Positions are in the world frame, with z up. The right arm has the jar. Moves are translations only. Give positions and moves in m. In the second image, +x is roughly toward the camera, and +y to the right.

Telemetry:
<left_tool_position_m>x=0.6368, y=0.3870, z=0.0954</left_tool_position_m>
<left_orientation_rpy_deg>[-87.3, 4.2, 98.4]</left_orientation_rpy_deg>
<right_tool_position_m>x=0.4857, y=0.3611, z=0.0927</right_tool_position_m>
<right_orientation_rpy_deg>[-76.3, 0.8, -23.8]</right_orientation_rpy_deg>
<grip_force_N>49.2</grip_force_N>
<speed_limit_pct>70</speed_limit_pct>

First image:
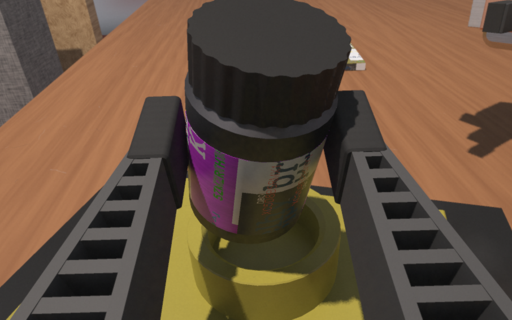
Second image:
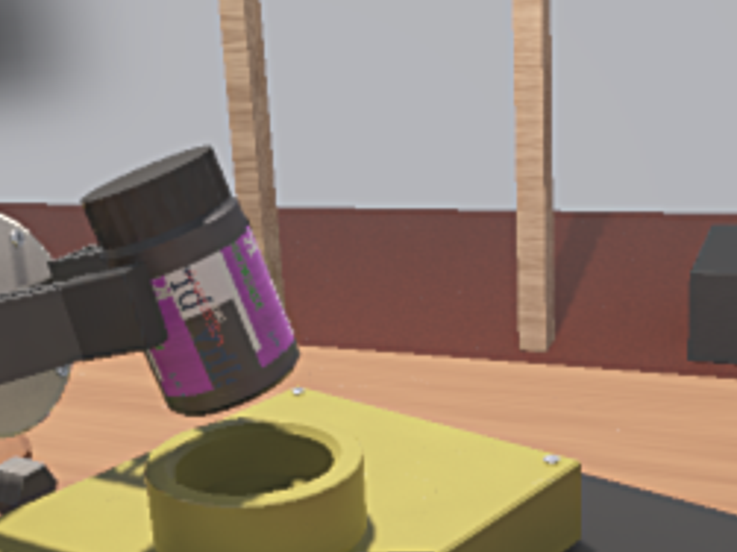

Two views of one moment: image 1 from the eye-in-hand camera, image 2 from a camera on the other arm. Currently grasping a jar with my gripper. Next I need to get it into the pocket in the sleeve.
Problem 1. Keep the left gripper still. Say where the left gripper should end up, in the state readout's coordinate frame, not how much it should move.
x=0.6368, y=0.3870, z=0.0954
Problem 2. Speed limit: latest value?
70%
